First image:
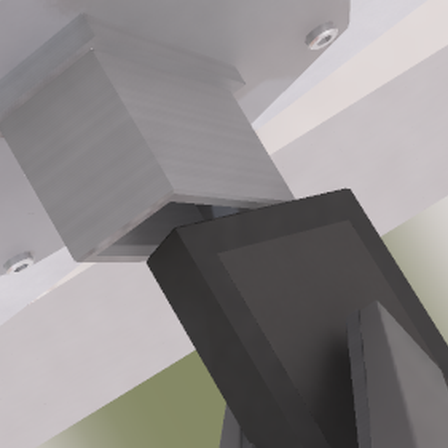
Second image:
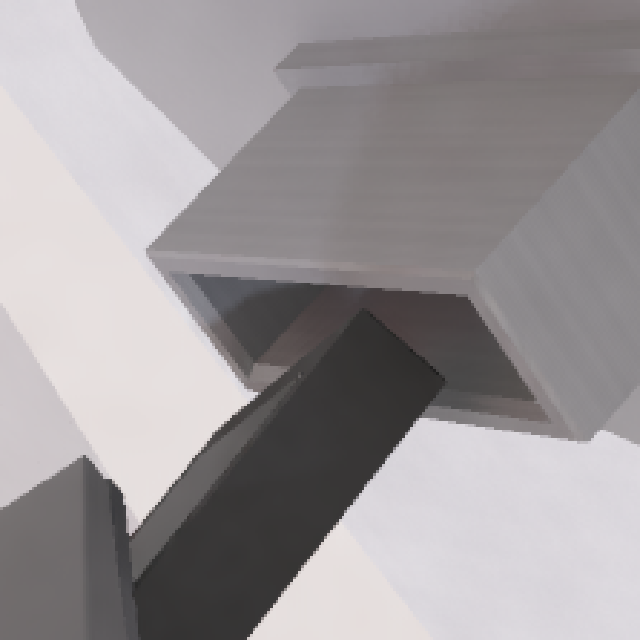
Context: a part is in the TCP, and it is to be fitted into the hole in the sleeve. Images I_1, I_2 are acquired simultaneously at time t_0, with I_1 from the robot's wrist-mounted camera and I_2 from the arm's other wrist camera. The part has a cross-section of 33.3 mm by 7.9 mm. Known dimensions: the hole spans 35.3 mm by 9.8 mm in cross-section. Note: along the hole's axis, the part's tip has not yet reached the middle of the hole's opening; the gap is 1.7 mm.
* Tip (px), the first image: (251, 221)
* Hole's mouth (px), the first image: (198, 231)
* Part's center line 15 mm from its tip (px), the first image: (308, 314)
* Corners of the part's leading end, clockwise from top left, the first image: (174, 227), (345, 188), (317, 215), (148, 257)
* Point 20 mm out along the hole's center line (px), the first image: (275, 361)
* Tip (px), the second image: (325, 403)
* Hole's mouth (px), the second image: (345, 341)
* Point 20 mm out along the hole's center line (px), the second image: (169, 534)
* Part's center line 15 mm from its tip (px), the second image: (210, 548)
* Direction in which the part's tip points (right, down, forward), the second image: [0.61, -0.73, 0.31]
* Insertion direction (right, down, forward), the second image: [0.66, -0.71, 0.26]
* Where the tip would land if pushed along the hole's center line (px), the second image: (339, 387)
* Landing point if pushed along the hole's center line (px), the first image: (245, 210)
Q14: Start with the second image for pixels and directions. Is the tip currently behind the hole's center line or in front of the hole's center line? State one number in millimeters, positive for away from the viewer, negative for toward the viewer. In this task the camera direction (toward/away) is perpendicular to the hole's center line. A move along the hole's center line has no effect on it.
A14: 7.3
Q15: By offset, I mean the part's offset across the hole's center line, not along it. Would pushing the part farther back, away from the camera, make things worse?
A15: Yes
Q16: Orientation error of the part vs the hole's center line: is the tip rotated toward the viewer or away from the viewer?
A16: Away
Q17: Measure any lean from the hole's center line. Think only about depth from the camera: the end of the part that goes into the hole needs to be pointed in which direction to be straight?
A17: Toward the camera
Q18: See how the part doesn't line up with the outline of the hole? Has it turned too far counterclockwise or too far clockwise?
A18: counterclockwise
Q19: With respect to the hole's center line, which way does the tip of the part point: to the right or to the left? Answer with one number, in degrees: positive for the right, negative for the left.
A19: -3.3
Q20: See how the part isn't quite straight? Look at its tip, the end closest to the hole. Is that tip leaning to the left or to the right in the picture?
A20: Left
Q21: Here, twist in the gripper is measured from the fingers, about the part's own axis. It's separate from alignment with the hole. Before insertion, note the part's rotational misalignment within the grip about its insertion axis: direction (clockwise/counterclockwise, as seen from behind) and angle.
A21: Counterclockwise, 24.9°
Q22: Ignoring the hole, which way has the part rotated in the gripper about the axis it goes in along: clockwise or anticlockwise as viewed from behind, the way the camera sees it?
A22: anticlockwise
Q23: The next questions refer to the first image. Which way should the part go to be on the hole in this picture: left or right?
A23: left
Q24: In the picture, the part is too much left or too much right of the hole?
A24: Too much right
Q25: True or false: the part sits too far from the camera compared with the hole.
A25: True
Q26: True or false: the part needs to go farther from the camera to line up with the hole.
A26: False
